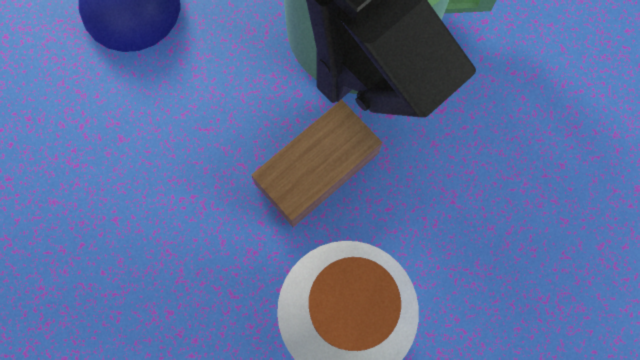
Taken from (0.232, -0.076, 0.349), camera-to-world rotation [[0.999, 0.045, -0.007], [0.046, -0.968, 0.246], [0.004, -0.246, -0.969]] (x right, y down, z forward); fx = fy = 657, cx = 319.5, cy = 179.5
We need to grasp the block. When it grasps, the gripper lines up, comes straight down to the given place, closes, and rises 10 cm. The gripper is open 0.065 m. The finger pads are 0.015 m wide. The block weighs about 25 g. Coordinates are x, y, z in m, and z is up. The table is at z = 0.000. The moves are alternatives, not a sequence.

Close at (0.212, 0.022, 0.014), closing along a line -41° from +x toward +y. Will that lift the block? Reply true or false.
true

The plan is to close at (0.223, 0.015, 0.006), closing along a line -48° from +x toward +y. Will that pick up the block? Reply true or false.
true

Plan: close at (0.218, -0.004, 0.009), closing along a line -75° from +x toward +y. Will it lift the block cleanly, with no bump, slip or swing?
No.

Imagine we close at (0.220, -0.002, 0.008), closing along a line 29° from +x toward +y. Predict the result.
A finger hits the block on the way in.

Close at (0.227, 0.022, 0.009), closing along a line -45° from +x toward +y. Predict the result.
It's held firmly, and lifts cleanly.

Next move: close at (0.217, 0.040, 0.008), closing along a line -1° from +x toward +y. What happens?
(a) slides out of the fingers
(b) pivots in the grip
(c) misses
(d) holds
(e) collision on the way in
e

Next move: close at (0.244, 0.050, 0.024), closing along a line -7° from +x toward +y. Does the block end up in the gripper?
No.
